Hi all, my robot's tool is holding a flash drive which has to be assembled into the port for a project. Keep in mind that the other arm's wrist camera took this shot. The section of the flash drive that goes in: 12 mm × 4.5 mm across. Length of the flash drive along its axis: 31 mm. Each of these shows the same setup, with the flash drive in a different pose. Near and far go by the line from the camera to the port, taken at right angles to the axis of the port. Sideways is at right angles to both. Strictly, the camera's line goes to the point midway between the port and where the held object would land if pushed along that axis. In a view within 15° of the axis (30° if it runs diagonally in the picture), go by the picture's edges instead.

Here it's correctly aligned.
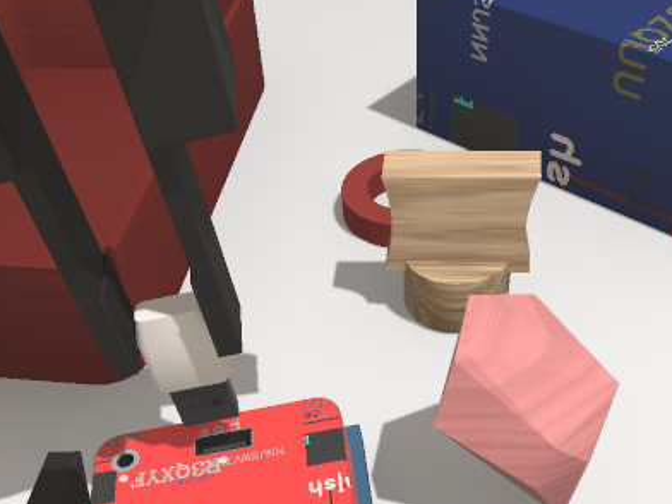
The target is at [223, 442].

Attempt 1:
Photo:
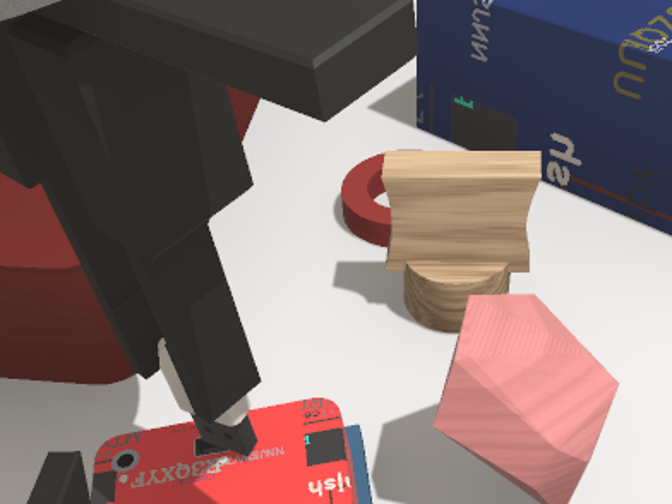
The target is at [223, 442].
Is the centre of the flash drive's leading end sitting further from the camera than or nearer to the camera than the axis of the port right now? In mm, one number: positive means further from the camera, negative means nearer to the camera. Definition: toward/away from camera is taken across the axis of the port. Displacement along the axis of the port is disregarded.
-3

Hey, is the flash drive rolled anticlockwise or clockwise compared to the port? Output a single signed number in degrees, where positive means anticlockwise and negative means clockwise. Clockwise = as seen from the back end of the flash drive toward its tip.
-33.8

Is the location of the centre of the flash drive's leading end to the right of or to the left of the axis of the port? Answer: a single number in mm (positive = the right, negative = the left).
2

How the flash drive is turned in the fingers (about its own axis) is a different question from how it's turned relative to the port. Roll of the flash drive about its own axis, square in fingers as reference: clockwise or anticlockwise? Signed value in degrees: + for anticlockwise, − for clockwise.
16.1

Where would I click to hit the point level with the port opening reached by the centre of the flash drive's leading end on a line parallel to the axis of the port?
[233, 449]

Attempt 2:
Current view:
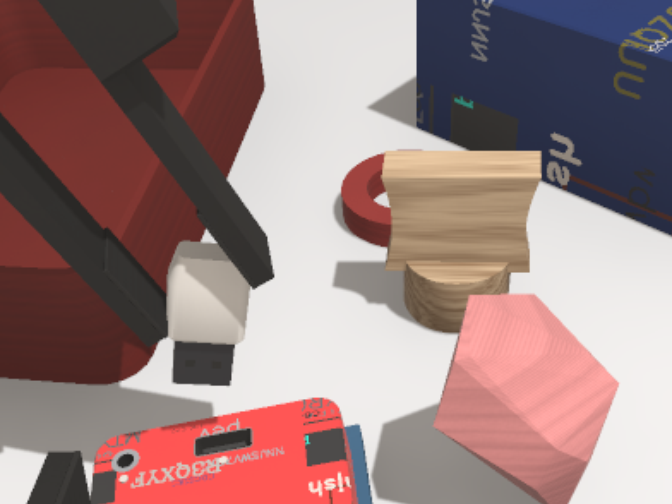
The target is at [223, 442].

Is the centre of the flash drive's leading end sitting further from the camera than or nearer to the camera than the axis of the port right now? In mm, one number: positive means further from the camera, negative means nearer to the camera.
3

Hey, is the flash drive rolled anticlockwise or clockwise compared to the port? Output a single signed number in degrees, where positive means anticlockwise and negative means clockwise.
1.5

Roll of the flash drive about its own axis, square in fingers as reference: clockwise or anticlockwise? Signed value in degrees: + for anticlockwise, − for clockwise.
-1.1

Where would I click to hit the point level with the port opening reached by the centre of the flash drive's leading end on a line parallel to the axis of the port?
[222, 430]

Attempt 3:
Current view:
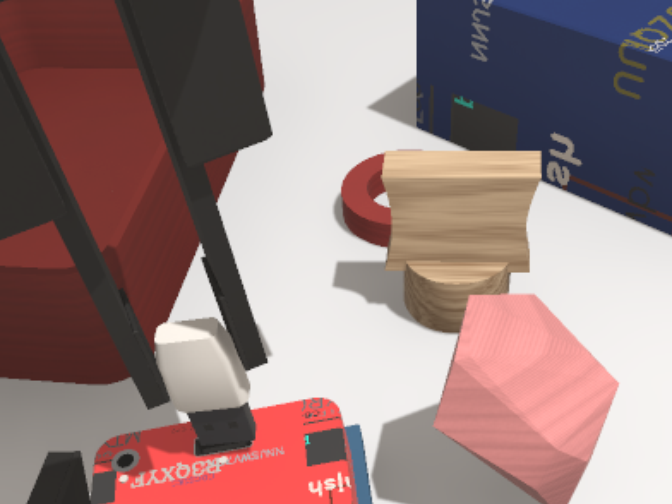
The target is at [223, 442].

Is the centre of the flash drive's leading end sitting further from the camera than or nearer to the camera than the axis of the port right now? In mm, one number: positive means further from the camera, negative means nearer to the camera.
-4

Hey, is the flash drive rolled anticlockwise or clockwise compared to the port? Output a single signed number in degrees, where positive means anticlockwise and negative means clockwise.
-6.6

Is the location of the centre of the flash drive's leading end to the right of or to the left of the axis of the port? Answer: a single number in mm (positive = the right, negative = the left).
2

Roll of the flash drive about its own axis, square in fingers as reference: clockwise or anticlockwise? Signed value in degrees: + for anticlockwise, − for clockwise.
-21.8

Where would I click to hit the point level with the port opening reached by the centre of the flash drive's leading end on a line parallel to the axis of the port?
[234, 450]

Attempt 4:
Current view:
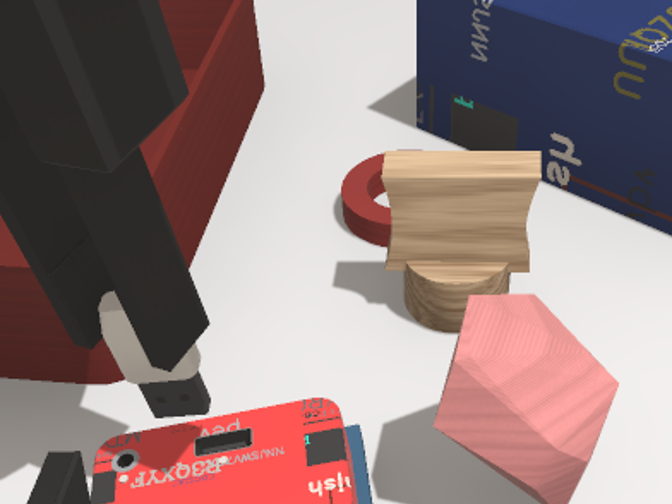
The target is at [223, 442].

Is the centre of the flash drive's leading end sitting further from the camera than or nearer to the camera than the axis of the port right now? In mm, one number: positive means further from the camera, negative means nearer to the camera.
2

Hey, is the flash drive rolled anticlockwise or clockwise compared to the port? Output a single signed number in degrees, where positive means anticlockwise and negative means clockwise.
-9.4

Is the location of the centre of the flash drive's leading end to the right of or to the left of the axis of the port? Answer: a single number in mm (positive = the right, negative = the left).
-5

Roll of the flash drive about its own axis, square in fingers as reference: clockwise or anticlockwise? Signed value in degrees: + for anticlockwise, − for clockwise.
25.1

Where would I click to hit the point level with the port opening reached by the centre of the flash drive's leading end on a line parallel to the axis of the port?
[199, 444]

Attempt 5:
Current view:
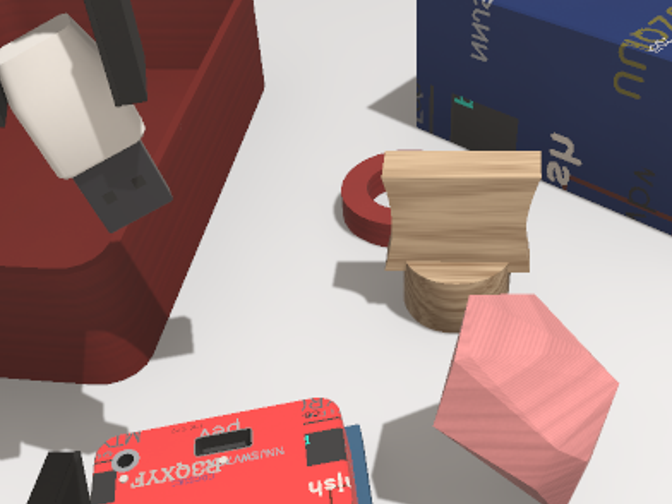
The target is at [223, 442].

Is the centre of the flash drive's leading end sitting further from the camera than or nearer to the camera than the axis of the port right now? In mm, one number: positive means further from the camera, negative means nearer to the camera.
-3

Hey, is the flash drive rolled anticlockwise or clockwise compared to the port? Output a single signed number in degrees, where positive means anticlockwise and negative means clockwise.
13.3

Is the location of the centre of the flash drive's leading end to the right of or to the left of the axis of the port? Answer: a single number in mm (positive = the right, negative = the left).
2

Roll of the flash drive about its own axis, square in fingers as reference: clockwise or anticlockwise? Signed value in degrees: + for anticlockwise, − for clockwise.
9.2

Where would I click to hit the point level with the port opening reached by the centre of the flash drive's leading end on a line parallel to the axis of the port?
[236, 447]

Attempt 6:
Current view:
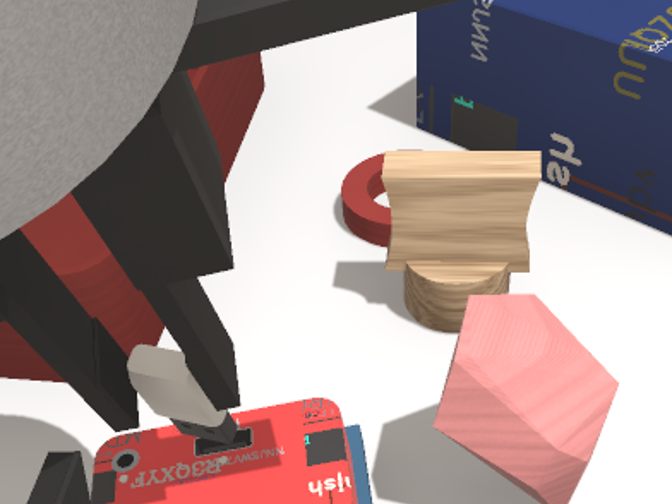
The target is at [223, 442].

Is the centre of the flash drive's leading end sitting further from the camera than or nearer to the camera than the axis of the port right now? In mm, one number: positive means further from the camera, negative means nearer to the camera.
-3

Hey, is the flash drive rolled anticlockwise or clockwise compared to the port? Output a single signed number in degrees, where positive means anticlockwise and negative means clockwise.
-25.0

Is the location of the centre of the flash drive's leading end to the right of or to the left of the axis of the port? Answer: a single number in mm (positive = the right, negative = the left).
-2

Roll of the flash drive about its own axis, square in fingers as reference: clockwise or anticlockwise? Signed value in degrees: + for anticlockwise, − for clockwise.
-25.0

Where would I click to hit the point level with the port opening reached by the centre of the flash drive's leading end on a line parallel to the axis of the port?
[220, 454]

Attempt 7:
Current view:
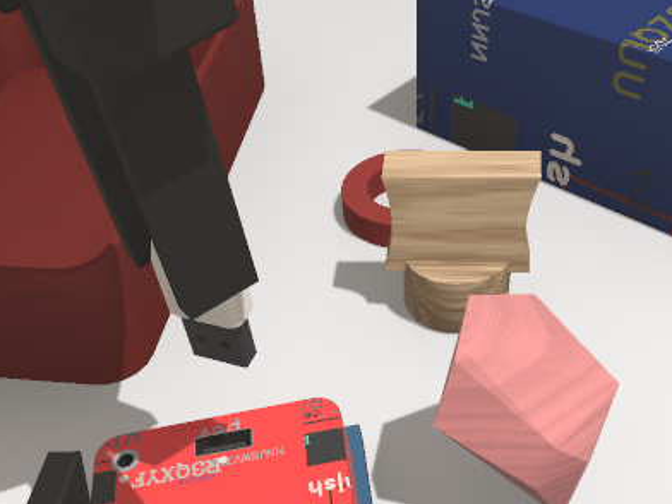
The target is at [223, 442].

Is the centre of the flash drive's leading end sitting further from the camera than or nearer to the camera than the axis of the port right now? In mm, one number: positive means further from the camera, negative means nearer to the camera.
-5

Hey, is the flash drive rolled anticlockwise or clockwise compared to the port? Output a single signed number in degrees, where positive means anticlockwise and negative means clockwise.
-29.1

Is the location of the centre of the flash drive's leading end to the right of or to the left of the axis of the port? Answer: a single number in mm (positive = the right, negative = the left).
7

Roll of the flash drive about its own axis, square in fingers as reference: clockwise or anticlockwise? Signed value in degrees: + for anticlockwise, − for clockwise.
31.2

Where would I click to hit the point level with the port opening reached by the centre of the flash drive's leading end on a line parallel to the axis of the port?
[259, 445]
